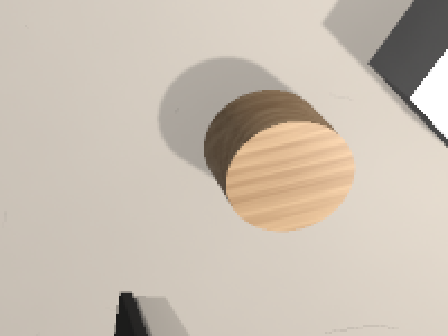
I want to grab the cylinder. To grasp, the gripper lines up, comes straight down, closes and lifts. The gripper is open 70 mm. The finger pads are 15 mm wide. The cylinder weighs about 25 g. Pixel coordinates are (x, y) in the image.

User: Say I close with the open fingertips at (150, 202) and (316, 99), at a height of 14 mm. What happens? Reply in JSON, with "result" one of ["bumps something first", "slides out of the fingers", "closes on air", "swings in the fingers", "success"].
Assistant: {"result": "success"}
